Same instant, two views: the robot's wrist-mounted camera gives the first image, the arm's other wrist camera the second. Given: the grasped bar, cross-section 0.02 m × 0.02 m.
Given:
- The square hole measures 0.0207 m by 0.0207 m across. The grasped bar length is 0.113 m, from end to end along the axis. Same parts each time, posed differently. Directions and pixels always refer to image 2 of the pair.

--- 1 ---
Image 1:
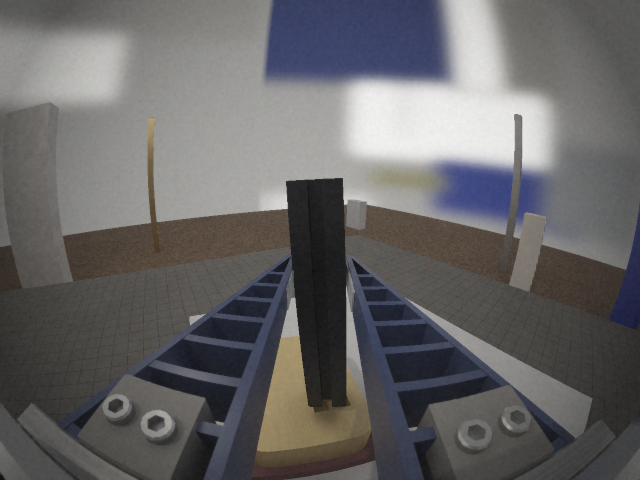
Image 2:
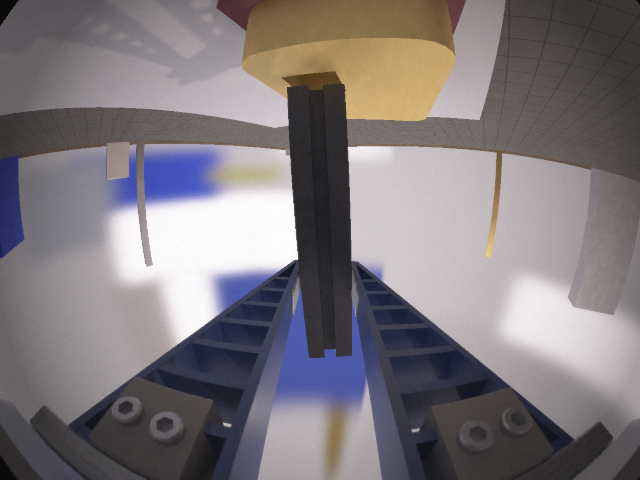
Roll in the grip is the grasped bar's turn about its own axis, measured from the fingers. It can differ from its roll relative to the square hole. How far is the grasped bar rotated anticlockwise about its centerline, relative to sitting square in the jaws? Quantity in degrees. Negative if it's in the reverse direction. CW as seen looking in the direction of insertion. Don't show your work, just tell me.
-2
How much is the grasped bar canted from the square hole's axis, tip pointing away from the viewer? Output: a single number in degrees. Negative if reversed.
-2
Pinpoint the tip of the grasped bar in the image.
(316, 93)
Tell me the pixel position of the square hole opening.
(315, 83)
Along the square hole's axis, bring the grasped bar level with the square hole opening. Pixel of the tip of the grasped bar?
(316, 81)

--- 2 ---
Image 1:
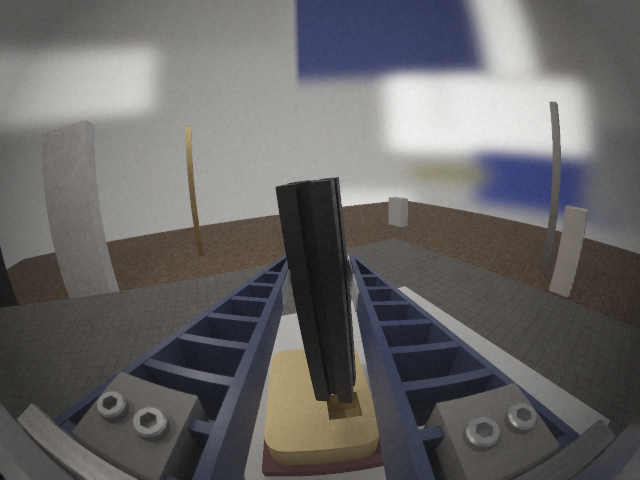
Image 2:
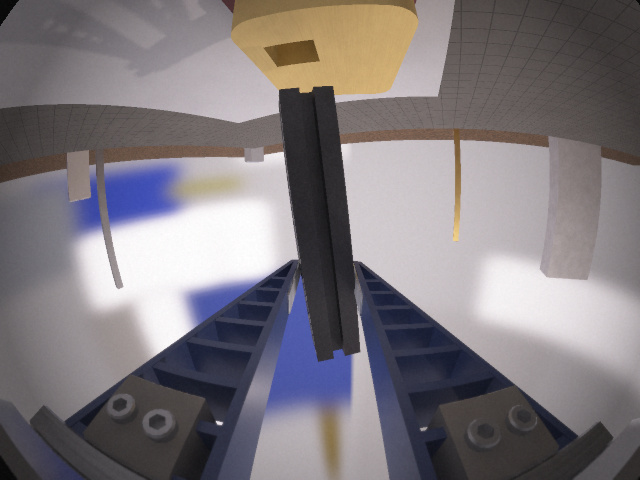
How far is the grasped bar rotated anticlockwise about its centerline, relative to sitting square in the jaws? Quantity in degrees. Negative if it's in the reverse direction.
-11
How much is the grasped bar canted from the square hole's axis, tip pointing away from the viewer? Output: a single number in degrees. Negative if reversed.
1
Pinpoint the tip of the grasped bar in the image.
(303, 96)
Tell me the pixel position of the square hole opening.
(293, 54)
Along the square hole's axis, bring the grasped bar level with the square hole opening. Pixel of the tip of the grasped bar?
(302, 49)

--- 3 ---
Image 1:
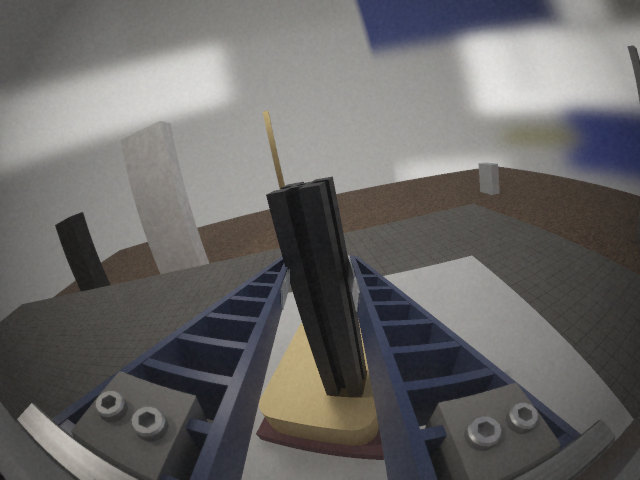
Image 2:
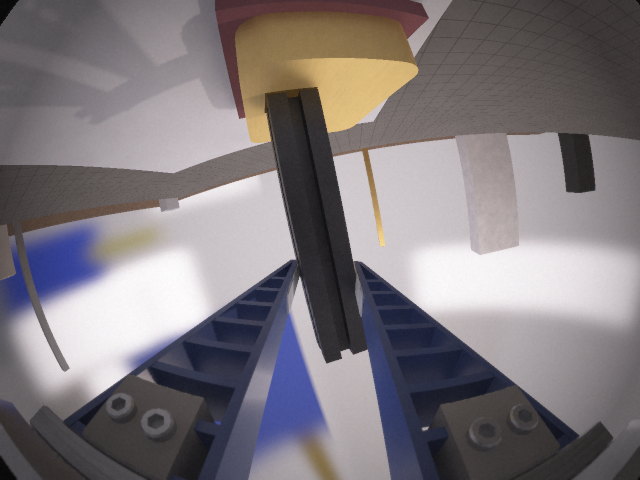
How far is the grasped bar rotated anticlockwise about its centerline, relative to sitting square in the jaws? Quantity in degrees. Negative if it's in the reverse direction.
-15
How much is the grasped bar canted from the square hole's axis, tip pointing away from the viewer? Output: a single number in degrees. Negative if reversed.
0
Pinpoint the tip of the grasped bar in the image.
(290, 101)
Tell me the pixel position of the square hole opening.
(289, 100)
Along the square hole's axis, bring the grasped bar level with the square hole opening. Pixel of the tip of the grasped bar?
(289, 100)

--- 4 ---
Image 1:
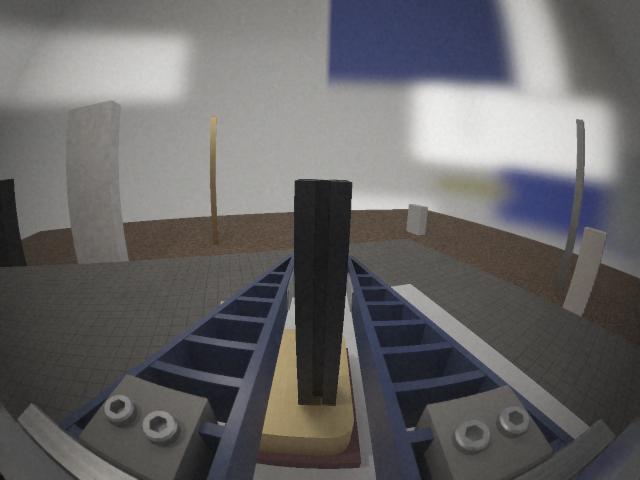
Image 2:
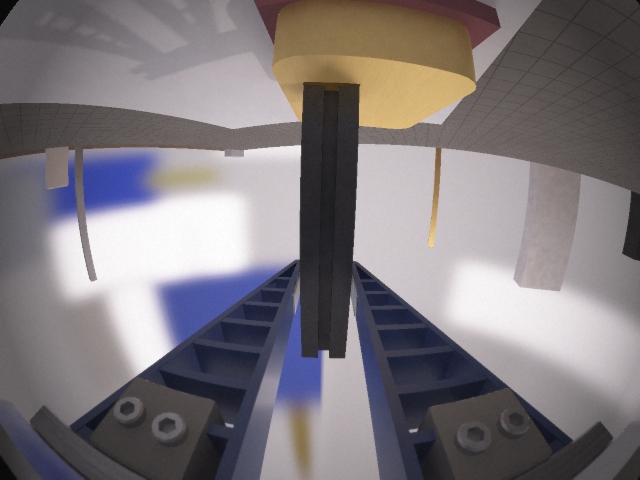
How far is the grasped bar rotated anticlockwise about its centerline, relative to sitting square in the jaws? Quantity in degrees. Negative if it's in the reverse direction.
0
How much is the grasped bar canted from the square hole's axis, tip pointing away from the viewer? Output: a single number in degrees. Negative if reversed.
0
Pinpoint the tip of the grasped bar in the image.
(331, 94)
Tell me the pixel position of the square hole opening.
(331, 91)
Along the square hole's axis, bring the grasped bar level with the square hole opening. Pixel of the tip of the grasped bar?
(331, 91)

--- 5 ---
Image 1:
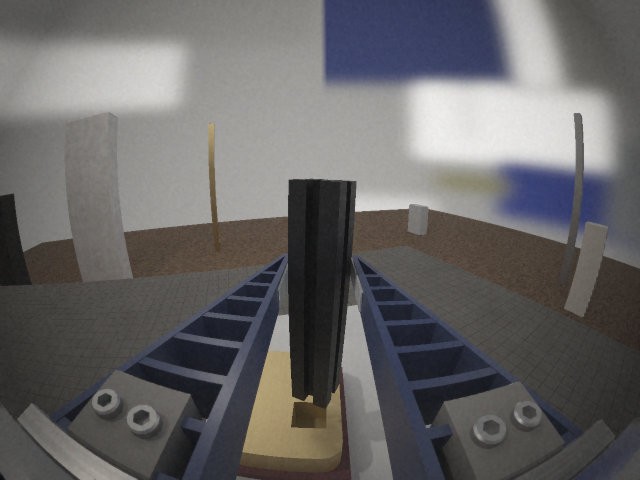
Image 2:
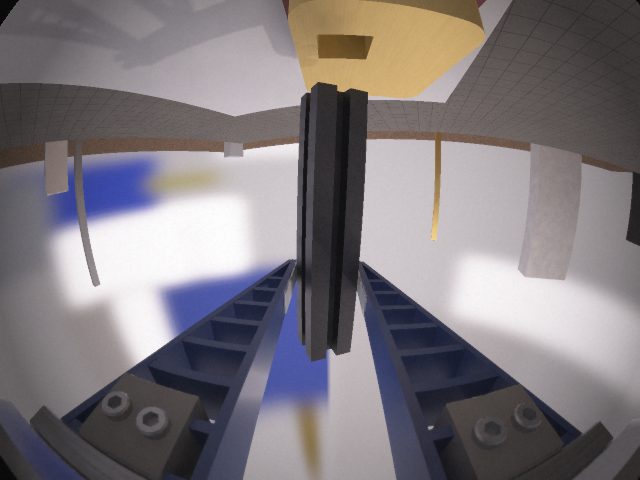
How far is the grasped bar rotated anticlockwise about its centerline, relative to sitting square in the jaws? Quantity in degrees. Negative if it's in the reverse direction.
-23
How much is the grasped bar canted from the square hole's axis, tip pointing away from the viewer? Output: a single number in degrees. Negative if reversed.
0
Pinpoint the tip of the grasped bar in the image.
(332, 94)
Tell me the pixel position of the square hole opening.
(343, 47)
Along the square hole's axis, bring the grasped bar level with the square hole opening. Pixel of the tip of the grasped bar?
(332, 51)
